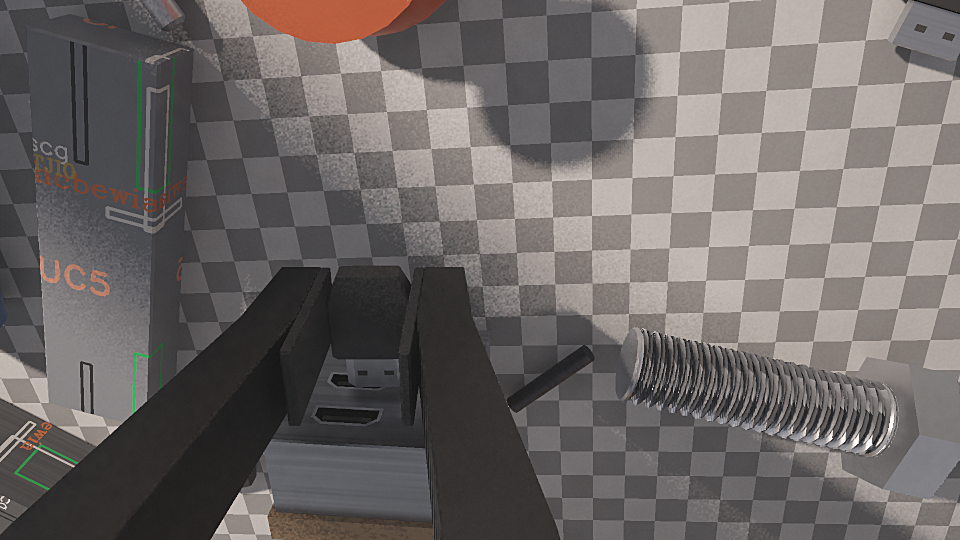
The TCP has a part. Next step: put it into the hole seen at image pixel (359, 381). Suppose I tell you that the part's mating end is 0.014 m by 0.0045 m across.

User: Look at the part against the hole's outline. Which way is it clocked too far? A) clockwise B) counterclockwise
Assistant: B

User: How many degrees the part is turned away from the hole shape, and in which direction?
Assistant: 5° counterclockwise

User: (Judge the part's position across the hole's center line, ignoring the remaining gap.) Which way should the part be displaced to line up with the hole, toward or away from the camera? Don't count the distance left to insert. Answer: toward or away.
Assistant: away

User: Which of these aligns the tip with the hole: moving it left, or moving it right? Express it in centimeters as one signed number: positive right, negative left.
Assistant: -0.4

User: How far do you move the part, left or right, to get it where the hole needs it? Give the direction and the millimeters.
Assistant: 4 mm left

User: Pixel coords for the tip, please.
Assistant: (378, 381)

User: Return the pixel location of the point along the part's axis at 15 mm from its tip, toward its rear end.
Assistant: (373, 328)

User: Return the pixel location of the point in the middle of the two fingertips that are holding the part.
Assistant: (374, 299)

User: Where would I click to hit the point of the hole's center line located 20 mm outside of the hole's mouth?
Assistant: (352, 311)

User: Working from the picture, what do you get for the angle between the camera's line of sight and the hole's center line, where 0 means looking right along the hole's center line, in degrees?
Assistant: 53

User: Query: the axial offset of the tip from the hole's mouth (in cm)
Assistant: 0.2

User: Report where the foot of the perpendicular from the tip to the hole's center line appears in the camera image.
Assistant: (359, 375)

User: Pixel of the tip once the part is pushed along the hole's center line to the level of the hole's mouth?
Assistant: (378, 388)

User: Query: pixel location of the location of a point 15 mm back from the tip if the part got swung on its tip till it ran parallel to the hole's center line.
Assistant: (373, 328)
